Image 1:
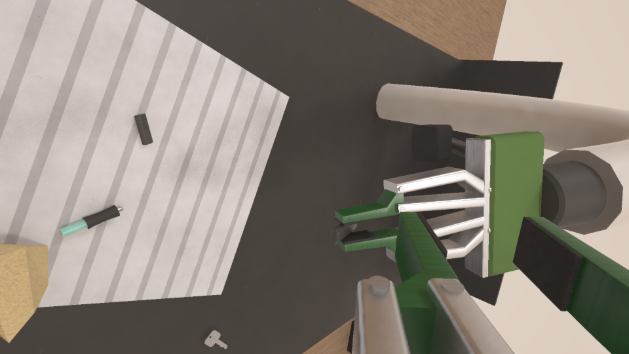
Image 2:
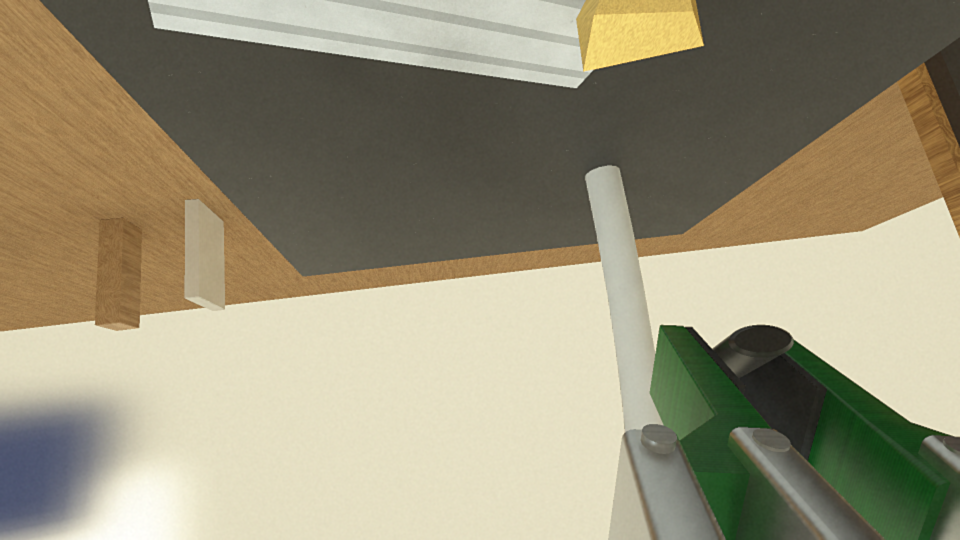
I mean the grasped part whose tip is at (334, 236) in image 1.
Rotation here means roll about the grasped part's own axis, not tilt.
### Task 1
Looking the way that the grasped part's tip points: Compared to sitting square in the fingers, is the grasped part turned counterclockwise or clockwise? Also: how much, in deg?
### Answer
8° counterclockwise
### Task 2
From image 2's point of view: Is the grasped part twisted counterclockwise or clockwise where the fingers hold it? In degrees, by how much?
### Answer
8° counterclockwise
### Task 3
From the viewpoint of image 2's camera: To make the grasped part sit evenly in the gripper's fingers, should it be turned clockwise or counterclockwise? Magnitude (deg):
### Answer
8° clockwise
